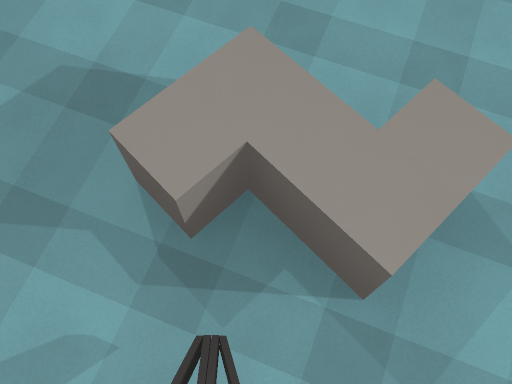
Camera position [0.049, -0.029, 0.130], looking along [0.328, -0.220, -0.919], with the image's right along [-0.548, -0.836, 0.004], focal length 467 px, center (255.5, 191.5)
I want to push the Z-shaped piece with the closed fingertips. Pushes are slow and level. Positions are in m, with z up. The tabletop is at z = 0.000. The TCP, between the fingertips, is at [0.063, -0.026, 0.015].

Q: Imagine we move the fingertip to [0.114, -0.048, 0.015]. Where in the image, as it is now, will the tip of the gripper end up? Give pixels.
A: [183, 140]

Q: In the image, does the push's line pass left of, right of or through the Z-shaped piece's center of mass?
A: Left of it

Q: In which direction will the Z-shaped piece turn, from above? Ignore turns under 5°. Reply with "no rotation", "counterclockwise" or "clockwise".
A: clockwise

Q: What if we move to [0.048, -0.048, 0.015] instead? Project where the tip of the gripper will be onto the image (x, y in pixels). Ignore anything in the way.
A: [323, 345]
